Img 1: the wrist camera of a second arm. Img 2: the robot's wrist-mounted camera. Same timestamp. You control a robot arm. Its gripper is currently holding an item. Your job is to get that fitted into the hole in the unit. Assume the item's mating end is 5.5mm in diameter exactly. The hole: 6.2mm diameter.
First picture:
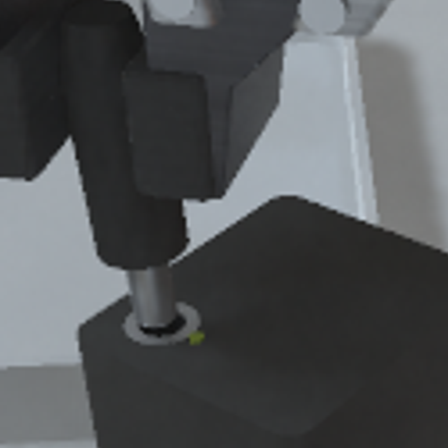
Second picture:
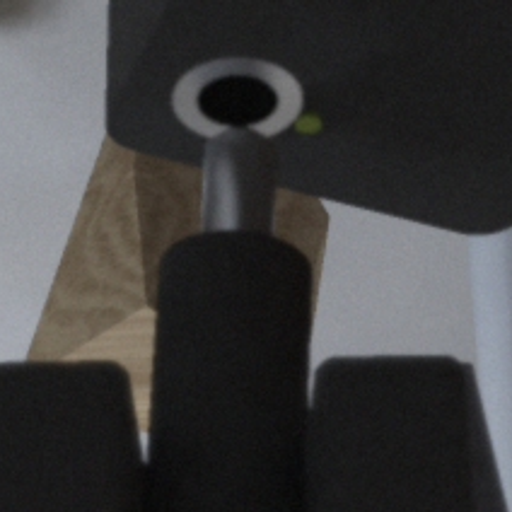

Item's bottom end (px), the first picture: (157, 319)
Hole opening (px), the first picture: (162, 323)
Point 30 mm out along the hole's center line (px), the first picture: (133, 110)
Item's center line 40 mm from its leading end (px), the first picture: (98, 17)
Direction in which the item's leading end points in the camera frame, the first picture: [0.06, 0.75, 0.66]
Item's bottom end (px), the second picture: (241, 142)
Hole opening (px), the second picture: (237, 101)
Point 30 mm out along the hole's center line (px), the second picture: (239, 476)
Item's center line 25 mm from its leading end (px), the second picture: (227, 448)
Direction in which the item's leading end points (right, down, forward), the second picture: [0.04, -0.96, 0.28]
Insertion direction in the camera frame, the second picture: [0.00, -0.96, 0.29]
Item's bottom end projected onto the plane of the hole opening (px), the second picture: (241, 118)
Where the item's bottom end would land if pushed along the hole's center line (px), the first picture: (159, 332)

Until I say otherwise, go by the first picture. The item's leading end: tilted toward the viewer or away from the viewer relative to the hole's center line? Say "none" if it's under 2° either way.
none

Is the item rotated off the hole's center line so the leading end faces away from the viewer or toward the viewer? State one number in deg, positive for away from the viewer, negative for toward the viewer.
-1

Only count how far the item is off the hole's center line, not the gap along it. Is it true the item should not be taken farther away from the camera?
No

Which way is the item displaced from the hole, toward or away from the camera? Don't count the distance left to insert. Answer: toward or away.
toward
